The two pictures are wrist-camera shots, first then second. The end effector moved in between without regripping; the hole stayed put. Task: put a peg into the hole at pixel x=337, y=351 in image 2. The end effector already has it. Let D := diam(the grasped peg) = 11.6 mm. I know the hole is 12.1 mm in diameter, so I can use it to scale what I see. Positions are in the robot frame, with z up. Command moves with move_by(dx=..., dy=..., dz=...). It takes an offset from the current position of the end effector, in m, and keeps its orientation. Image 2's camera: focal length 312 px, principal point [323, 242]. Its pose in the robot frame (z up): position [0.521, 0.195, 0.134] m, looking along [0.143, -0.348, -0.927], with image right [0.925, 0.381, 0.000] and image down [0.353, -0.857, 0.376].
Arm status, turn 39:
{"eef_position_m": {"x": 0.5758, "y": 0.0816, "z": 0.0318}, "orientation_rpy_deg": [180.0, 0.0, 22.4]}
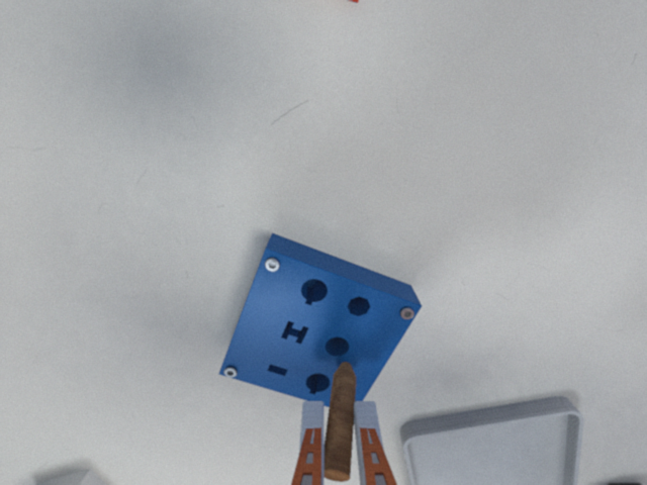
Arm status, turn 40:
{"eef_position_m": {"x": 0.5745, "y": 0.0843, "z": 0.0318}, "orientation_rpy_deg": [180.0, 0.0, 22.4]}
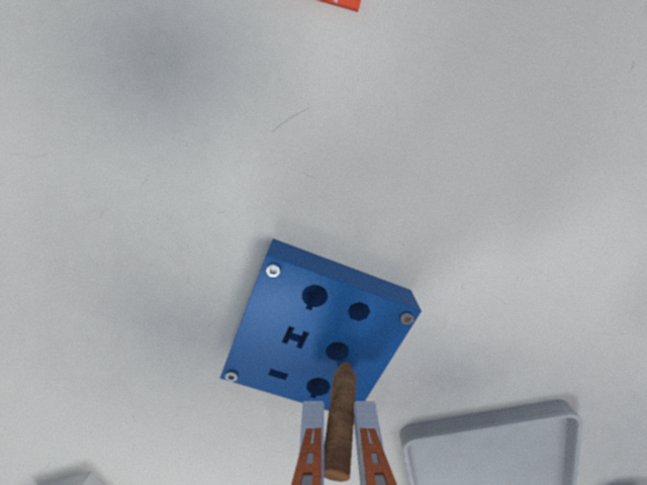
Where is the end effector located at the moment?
{"x": 0.5745, "y": 0.0843, "z": 0.0318}
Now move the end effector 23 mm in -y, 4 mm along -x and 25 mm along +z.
move_by(dx=-0.0040, dy=-0.0230, dz=0.0250)
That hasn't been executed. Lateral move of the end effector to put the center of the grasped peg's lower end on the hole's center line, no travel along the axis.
move_by(dx=-0.0072, dy=0.0056, dz=0.0000)
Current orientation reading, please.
[180.0, 0.0, 22.4]
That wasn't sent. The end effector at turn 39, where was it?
{"x": 0.5758, "y": 0.0816, "z": 0.0318}
